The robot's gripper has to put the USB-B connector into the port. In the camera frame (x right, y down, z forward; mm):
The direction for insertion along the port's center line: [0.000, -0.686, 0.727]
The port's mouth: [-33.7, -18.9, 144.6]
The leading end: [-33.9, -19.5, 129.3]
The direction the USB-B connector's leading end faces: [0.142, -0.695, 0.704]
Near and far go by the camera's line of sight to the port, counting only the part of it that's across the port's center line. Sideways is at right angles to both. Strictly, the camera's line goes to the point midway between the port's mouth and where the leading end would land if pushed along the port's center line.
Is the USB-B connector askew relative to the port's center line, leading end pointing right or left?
Right

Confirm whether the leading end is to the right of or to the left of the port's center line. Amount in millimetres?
Left, 4.4 mm

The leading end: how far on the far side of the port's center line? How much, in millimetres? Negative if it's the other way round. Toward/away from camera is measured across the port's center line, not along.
-10.1

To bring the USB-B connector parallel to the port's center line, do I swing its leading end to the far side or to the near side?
Far side
